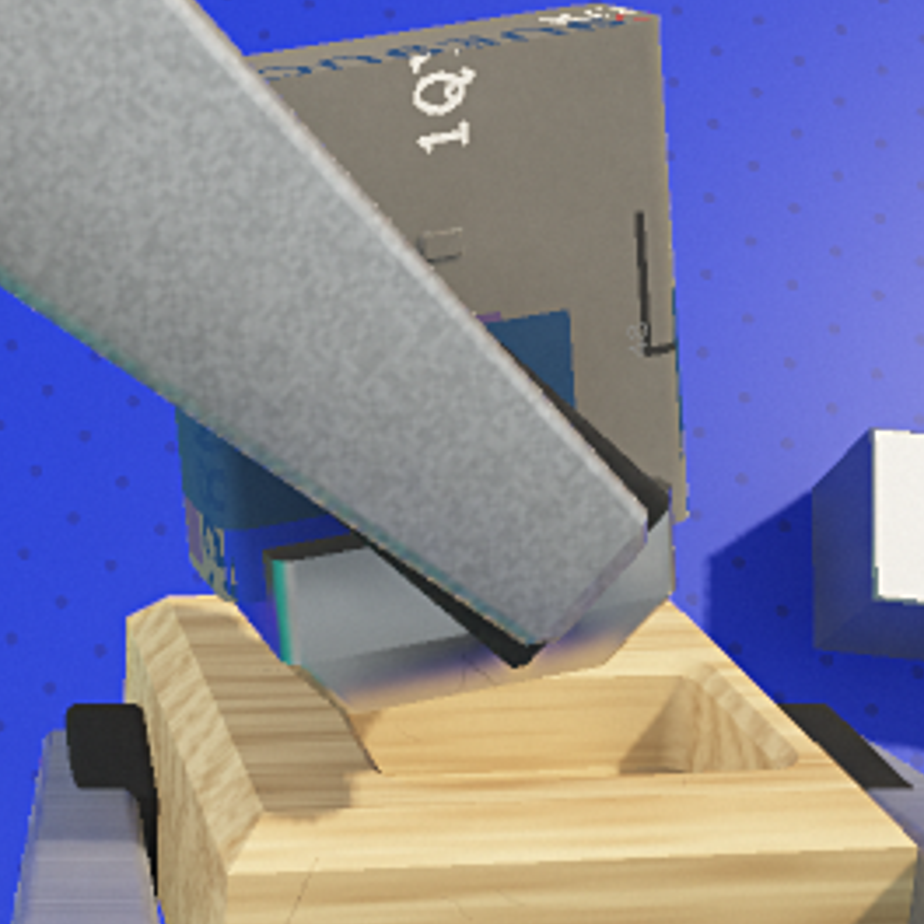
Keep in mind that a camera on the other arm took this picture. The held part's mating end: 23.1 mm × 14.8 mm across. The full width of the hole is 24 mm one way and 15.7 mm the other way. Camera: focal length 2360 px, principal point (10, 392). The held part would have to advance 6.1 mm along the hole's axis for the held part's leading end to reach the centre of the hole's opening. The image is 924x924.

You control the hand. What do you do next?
Swing the held part's rear end 8° right, pivoting on its tip. Turn it 5° clockwise, as seen from its rear end. Shift the held part 6.3 mm right and 7.5 mm to the far side. Then guide it straight in.

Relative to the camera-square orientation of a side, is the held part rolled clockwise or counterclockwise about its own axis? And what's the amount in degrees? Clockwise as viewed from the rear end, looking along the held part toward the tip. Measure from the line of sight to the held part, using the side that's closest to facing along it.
19° counterclockwise

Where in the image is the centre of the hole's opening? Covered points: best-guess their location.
(550, 714)

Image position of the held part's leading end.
(446, 658)

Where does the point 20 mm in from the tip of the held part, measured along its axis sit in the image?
(419, 329)

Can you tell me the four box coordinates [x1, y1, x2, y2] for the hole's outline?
[331, 659, 790, 776]

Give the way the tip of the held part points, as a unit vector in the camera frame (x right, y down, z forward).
[0.13, 0.96, 0.27]

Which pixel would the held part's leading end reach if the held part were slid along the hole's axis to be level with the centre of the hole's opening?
(440, 754)
